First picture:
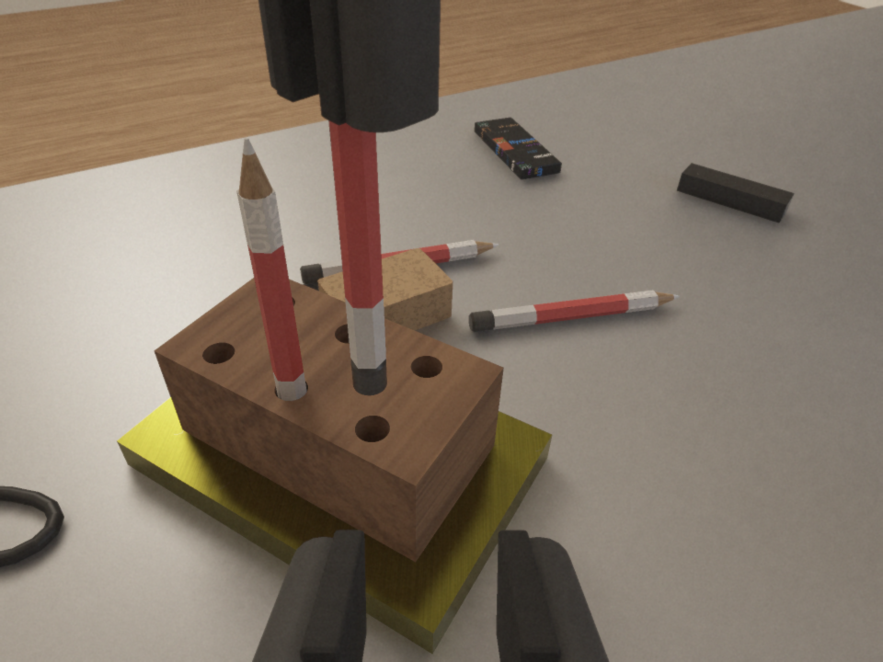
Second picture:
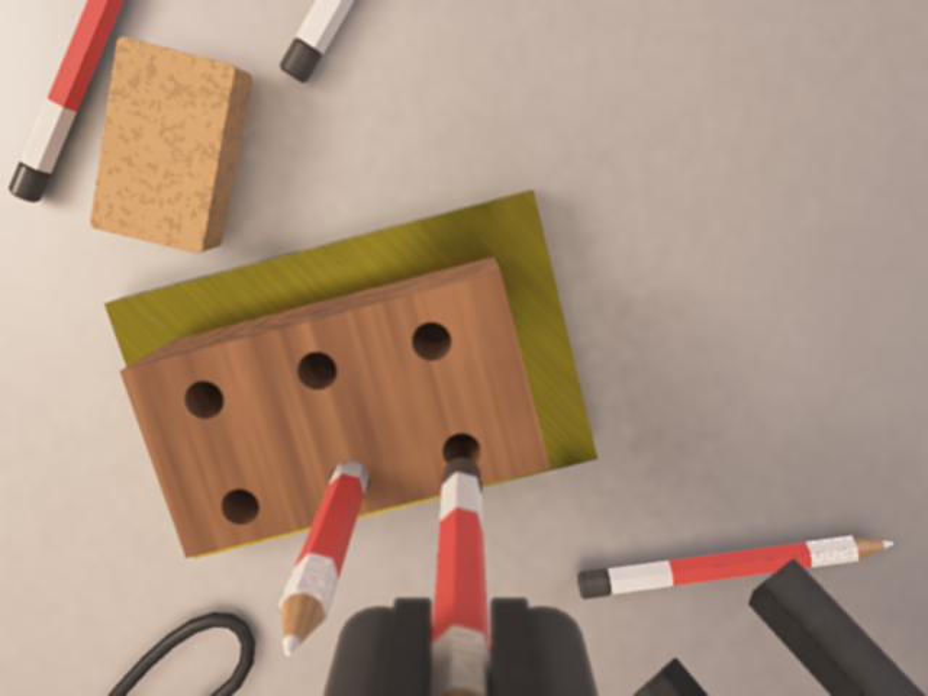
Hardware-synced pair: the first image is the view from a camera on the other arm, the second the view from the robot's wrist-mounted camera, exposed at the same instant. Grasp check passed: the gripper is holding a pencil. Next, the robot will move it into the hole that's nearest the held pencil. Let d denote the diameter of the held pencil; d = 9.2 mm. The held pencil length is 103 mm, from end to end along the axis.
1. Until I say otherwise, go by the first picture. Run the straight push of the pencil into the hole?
Yes. It's lined up and straight, so push it straight in.
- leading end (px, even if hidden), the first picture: (370, 385)
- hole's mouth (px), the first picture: (372, 428)
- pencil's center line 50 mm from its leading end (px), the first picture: (359, 226)
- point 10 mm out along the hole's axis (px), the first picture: (370, 404)
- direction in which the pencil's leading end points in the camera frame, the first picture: [-0.02, 0.75, 0.66]
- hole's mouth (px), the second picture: (461, 451)
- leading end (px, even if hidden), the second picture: (461, 474)
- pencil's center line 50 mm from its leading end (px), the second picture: (461, 573)
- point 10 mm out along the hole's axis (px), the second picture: (461, 464)
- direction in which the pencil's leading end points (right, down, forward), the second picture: [0.00, -0.20, 0.98]
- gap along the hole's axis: 17.5 mm
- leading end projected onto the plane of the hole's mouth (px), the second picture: (461, 450)
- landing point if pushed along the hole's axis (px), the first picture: (373, 428)
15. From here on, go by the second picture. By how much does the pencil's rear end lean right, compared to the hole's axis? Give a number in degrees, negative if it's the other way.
0
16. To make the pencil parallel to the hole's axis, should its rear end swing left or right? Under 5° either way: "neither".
neither
